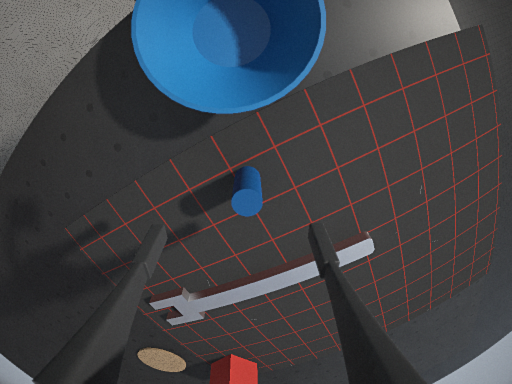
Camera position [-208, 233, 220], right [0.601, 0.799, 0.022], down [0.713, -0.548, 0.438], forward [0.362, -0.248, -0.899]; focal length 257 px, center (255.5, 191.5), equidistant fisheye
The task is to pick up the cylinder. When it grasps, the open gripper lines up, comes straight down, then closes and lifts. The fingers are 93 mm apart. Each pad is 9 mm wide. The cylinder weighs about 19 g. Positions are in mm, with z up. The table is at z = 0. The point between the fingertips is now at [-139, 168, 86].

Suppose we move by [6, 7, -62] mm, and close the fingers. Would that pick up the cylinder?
Yes.
